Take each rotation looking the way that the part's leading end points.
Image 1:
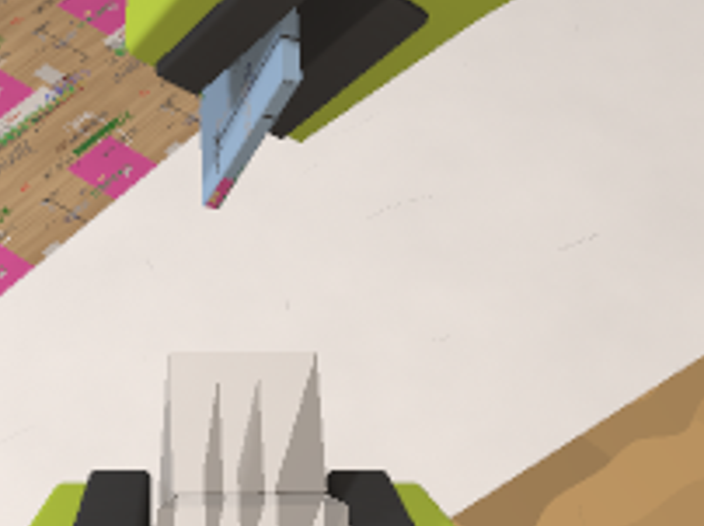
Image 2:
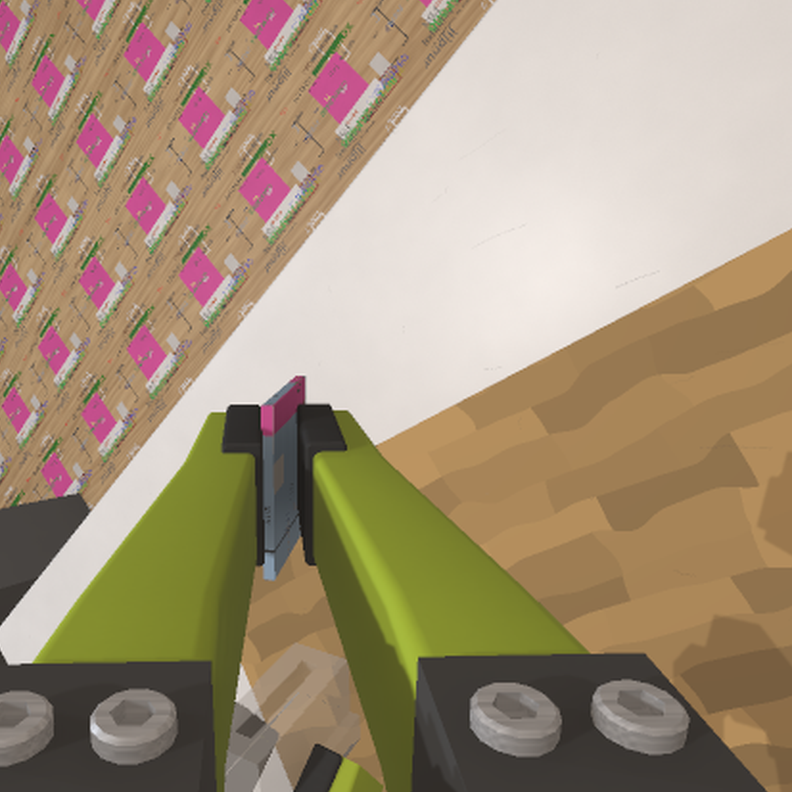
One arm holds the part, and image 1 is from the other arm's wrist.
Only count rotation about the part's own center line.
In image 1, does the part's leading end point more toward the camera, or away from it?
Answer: toward

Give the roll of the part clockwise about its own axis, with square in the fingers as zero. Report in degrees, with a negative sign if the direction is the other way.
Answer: 17
